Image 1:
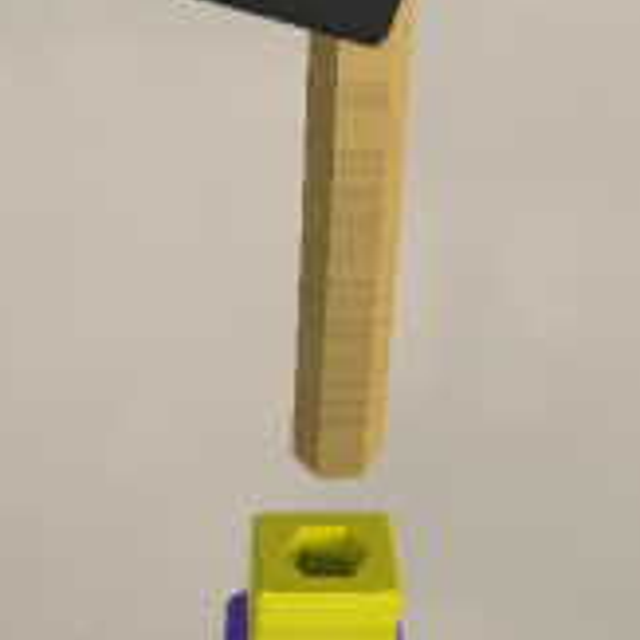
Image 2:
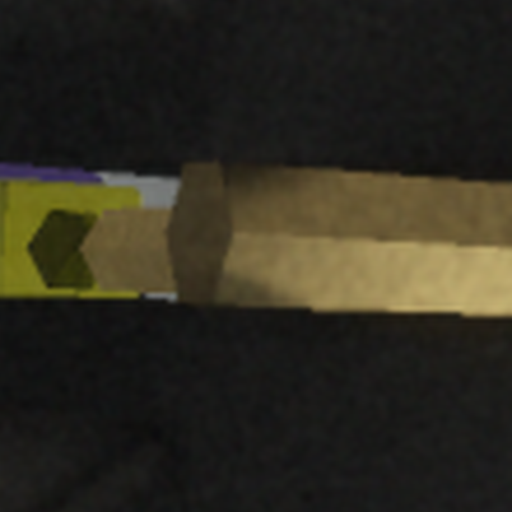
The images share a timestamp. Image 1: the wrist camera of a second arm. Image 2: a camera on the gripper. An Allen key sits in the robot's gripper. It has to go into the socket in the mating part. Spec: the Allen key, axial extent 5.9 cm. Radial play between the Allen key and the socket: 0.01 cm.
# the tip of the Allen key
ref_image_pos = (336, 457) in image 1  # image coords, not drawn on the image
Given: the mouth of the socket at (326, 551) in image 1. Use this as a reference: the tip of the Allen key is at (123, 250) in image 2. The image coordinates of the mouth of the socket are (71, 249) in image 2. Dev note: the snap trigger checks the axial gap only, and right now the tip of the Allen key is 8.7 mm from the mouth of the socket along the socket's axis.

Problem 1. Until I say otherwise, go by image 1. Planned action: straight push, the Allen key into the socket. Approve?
Yes. It's lined up and straight, so slide it straight in.
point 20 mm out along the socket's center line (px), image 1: (350, 321)
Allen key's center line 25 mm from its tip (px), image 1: (355, 130)
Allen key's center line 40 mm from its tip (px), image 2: (432, 254)
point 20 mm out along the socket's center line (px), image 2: (198, 253)
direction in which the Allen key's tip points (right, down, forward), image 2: [-0.62, 0.00, 0.78]
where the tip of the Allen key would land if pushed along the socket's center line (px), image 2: (71, 248)
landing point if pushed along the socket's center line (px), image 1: (326, 551)
